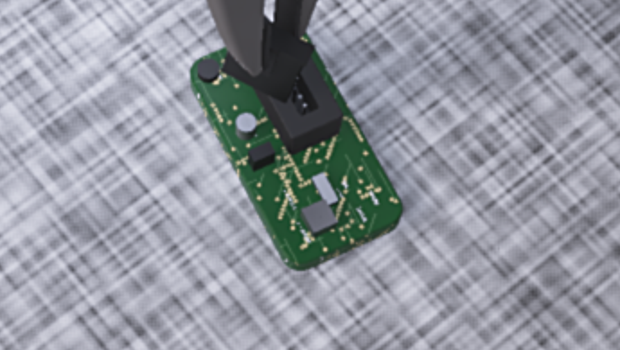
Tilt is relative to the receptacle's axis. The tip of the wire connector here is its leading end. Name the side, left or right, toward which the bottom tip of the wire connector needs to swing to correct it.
right
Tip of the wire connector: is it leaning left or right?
Left.
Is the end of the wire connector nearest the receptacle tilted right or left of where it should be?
left
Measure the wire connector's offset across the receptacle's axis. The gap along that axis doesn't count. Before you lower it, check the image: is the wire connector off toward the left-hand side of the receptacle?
Yes
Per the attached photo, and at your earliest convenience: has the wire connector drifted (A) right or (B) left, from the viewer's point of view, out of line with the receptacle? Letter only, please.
B
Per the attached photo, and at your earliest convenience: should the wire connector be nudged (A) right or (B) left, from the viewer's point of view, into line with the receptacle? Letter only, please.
A
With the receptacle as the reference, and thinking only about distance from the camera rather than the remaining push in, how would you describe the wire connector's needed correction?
Further from the camera
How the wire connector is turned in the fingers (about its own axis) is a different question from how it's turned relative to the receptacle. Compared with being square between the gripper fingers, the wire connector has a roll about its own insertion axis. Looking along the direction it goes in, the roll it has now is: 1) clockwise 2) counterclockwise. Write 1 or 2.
2
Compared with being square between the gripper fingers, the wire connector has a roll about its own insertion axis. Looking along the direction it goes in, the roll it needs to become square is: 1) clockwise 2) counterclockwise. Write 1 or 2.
1
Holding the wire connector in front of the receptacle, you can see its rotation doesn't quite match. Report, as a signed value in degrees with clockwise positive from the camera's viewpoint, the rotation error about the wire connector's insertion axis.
-39 degrees
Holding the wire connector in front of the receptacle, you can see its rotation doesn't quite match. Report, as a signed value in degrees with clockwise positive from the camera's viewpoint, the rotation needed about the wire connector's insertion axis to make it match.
+39 degrees
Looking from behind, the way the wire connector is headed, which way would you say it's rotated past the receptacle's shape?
Counterclockwise.
